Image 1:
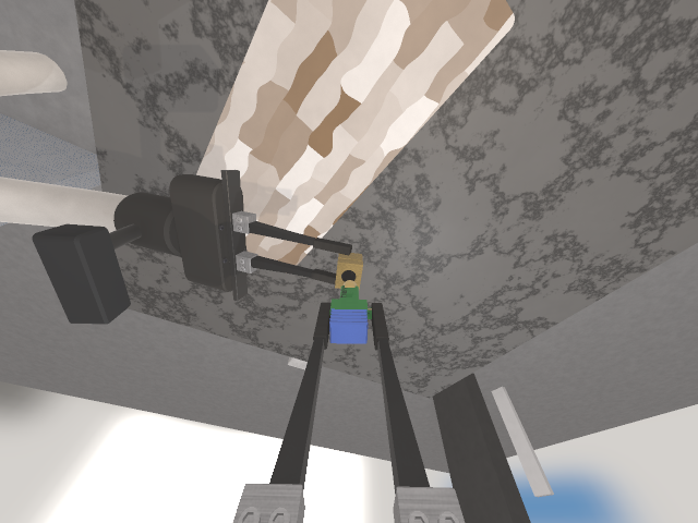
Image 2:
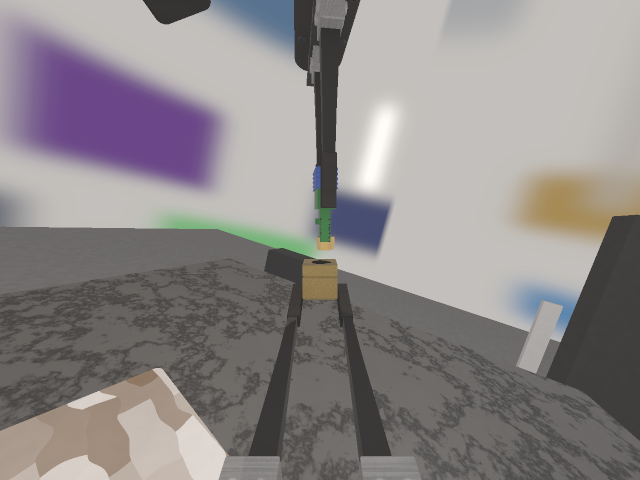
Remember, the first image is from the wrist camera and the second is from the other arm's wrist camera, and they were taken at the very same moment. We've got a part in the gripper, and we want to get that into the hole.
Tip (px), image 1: (349, 285)
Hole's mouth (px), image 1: (348, 276)
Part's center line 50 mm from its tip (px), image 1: (348, 326)
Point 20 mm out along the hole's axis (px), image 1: (348, 289)
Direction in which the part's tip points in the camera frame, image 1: [0.02, -0.41, 0.91]
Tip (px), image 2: (324, 249)
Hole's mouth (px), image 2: (319, 262)
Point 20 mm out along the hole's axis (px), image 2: (319, 234)
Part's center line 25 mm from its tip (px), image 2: (324, 215)
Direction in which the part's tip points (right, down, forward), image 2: [0.00, 0.99, 0.13]
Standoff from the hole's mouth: 9 mm
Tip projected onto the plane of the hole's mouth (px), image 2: (324, 261)
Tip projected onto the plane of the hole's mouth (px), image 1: (349, 280)
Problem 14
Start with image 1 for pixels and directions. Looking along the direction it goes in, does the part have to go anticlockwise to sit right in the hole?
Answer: No
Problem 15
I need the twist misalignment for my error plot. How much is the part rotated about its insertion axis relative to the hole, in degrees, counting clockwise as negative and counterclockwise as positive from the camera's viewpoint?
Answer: 6°
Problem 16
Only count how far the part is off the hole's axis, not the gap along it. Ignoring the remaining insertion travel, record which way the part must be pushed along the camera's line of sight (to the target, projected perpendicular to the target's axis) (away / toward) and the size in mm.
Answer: Toward, 3 mm
